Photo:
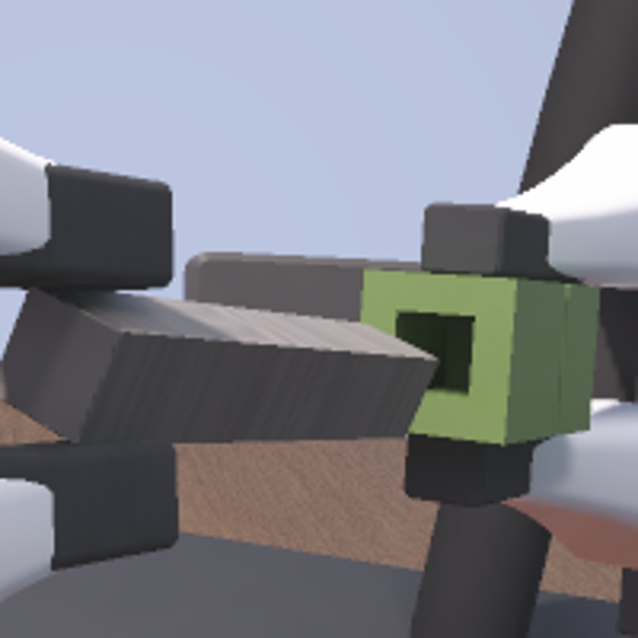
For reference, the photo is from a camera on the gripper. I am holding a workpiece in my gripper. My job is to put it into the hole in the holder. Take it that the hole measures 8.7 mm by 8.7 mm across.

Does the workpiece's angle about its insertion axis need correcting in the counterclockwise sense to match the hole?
Yes.

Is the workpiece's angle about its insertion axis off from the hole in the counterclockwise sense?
No.

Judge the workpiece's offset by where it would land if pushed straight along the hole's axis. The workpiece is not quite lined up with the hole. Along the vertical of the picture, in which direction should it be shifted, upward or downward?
Upward

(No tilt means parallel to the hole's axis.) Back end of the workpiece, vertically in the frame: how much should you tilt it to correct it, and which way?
2°, down

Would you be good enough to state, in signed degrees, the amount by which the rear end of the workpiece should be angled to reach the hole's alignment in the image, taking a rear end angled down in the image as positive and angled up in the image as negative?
+2°

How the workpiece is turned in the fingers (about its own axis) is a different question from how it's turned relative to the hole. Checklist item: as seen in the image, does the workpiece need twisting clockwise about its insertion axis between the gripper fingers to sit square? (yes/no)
No

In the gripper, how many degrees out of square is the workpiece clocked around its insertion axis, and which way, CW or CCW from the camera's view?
26° CW

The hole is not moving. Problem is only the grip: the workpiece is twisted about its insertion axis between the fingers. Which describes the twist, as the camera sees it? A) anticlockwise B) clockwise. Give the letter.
B
